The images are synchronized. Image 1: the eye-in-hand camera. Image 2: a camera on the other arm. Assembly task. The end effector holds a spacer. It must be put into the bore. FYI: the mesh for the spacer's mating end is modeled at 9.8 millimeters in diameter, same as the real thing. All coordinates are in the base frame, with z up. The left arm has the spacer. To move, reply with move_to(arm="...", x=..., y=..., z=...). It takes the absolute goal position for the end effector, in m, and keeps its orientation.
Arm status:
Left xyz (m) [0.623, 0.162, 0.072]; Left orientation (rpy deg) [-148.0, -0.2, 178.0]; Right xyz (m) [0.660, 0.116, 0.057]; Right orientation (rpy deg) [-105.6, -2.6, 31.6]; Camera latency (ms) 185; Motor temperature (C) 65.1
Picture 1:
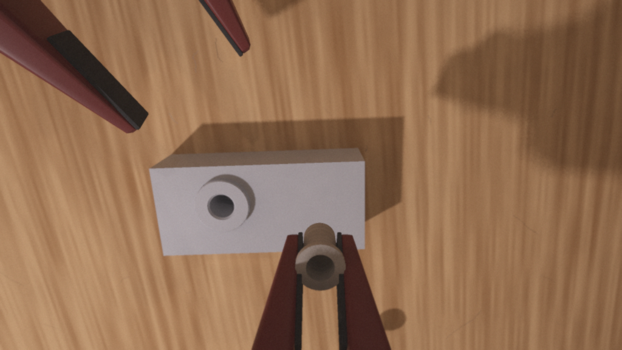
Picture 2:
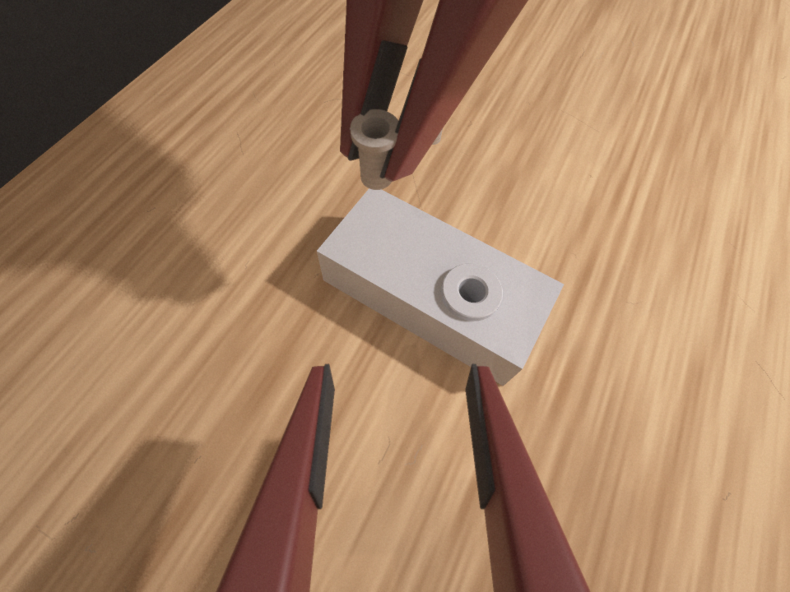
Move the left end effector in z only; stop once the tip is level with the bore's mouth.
move_to(arm="left", x=0.623, y=0.162, z=0.033)
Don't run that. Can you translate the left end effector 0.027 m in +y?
move_to(arm="left", x=0.623, y=0.189, z=0.072)
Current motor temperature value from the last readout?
65.1 C
